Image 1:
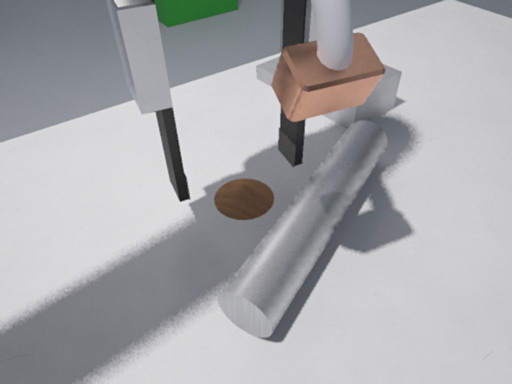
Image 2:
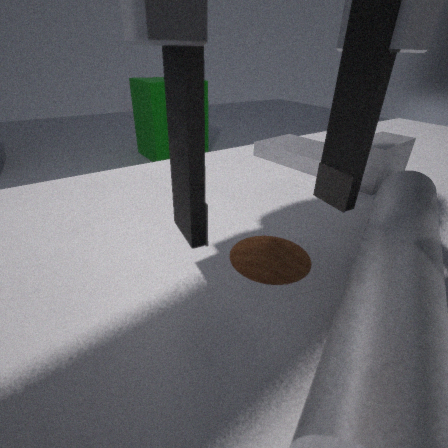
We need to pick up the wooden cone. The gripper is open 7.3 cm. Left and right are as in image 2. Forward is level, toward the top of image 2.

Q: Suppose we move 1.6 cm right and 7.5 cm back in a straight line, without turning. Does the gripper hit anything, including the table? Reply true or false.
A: true
